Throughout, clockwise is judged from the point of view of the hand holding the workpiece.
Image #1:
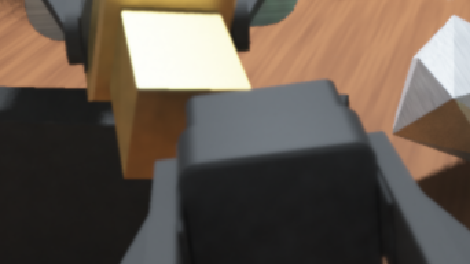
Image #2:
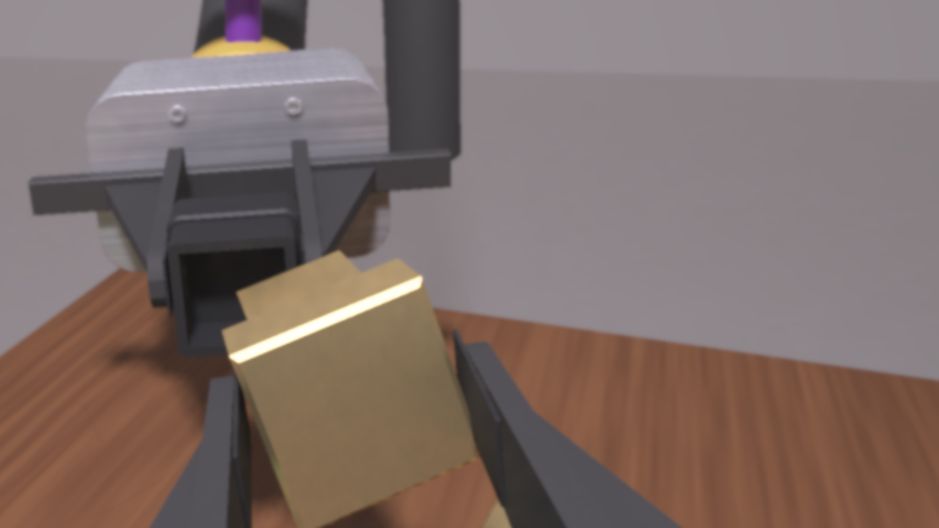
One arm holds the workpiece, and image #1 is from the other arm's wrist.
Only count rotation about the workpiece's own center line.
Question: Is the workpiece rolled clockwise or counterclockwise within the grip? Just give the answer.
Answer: counterclockwise

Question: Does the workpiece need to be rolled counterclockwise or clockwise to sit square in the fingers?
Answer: clockwise

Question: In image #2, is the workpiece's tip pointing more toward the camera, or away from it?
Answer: away

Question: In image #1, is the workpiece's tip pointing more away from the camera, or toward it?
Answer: toward
